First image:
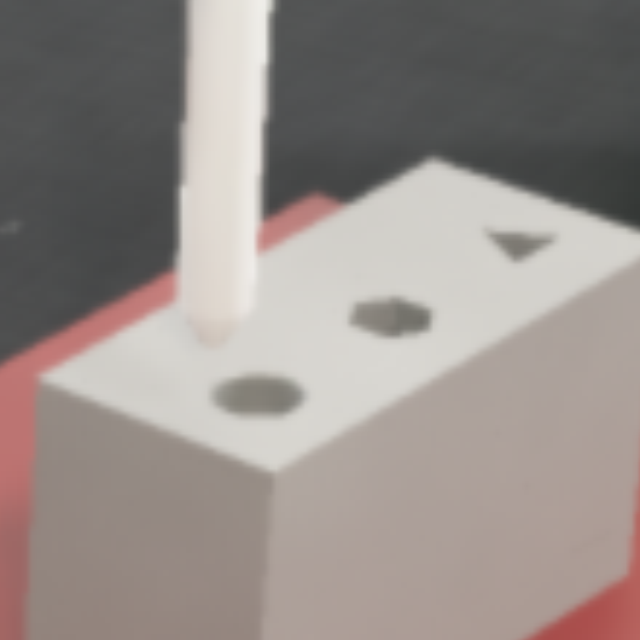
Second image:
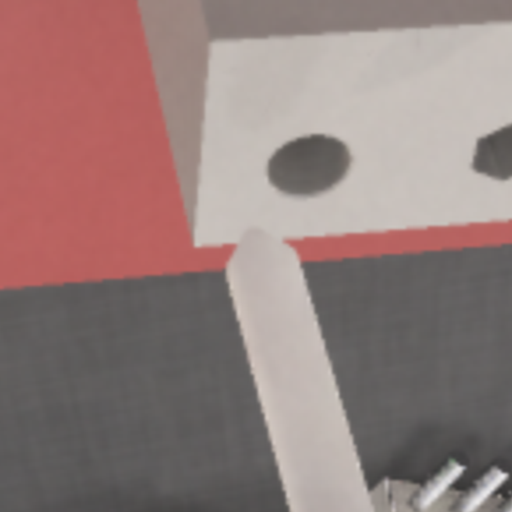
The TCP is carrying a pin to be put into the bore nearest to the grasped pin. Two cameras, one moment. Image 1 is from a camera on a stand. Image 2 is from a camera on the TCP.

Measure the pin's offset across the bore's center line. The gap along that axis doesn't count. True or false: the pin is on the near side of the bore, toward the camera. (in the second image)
True

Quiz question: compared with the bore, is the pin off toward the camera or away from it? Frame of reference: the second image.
Toward it

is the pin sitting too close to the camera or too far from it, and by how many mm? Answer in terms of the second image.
too close to the camera, 1.9 mm

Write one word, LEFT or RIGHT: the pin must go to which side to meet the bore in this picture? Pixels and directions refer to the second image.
RIGHT

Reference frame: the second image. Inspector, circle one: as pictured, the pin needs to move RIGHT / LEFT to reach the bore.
Right
